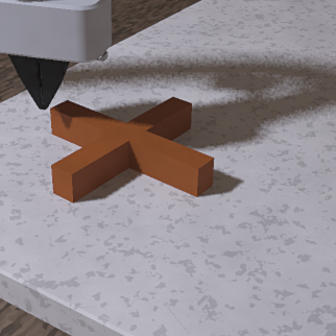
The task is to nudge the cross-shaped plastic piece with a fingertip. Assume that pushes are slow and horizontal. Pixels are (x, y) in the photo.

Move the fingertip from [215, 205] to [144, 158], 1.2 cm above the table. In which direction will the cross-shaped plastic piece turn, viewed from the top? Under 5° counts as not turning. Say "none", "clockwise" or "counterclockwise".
counterclockwise
